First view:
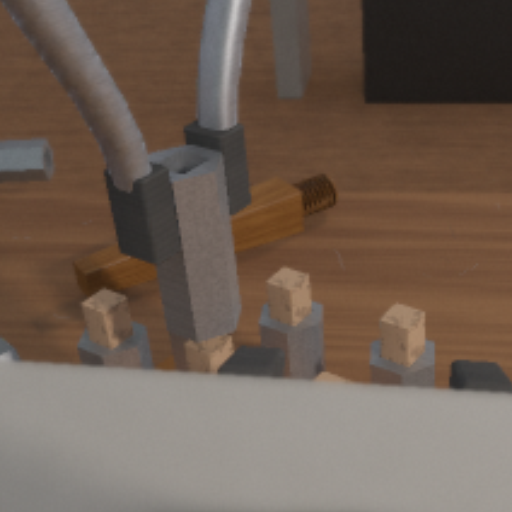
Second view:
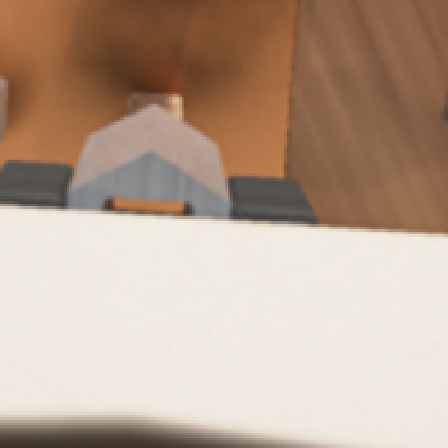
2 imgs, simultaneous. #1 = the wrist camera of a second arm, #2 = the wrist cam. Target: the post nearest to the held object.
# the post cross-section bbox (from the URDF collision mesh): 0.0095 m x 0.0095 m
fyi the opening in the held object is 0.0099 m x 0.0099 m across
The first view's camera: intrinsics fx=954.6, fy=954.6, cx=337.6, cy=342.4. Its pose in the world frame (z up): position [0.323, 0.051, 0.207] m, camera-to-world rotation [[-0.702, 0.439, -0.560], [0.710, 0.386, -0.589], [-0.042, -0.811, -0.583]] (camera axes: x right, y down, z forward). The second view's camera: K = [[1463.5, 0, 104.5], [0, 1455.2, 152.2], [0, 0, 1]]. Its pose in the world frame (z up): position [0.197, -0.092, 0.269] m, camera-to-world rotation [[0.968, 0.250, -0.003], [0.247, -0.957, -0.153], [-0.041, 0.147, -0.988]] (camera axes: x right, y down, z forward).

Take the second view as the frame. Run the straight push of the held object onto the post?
Yes. It's lined up and straight, so push it straight on.
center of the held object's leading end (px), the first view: (204, 320)
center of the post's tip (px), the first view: (207, 340)
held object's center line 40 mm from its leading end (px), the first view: (184, 183)
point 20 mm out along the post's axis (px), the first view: (198, 276)
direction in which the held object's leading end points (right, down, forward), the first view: [0.04, 0.81, 0.58]
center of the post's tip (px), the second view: (150, 169)
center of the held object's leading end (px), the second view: (150, 176)
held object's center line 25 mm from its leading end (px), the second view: (148, 209)
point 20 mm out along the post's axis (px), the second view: (149, 193)
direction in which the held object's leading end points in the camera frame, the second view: [0.04, -0.15, 0.99]
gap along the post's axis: 6 mm
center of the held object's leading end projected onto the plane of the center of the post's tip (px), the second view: (150, 169)
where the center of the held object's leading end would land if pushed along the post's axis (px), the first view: (207, 340)
